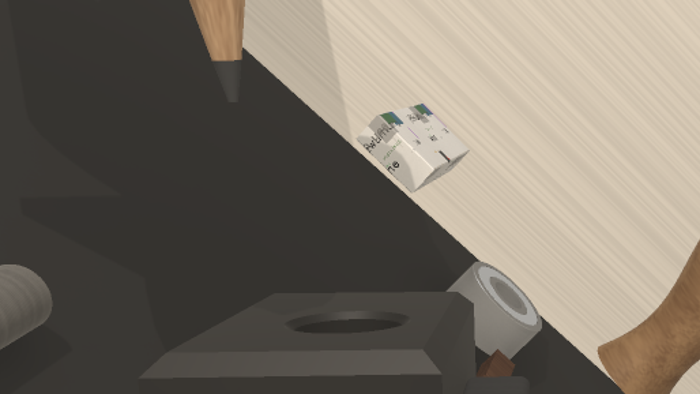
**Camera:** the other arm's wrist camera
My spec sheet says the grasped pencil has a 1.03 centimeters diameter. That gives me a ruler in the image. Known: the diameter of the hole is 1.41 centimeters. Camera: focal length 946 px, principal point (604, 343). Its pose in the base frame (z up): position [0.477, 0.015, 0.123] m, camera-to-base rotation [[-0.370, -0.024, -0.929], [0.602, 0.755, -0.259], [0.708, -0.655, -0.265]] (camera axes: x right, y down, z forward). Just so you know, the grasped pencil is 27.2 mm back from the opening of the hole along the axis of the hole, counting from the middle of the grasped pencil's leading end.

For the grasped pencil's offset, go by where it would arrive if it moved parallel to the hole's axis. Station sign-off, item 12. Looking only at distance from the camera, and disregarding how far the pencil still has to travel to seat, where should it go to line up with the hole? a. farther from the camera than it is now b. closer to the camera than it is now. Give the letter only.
a

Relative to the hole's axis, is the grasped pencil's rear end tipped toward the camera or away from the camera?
toward

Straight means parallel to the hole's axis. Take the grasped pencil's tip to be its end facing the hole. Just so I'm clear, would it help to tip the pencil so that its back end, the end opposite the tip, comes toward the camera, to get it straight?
No

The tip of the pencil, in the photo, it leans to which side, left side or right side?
right

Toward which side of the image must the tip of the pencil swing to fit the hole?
Left

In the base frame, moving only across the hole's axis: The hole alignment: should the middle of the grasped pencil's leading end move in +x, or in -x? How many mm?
-x, 13.0 mm

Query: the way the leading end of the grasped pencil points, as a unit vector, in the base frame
[-0.36, 0.63, -0.69]

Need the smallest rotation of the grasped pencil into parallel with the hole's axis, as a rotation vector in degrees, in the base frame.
[2, -6, -6]

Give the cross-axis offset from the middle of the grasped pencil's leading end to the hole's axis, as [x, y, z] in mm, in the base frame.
[-13.0, 0.7, 4.7]
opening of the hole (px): (348, 321)
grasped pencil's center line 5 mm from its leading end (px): (226, 55)
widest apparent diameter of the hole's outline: 111 px
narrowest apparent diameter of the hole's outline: 19 px
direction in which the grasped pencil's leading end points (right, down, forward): [0.02, 0.94, 0.35]
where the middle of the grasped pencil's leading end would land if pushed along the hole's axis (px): (252, 338)
